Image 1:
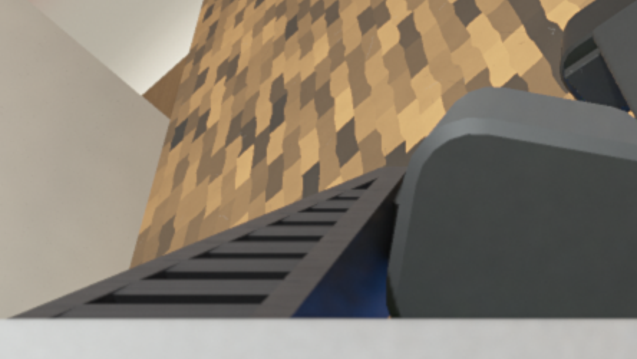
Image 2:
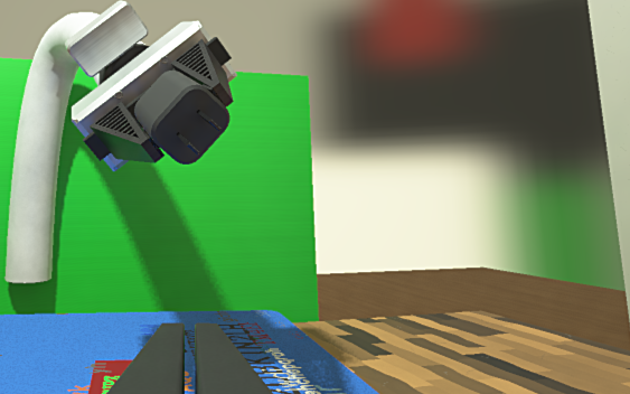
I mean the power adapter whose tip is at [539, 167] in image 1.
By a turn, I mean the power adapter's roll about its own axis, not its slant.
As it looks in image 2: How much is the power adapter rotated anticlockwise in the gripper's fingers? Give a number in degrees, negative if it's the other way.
+10

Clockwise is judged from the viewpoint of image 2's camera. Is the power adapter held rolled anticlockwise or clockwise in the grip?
Anticlockwise

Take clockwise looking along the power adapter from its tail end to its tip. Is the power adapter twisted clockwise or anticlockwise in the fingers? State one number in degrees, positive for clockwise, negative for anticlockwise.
+10

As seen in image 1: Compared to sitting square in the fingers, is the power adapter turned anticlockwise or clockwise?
Clockwise
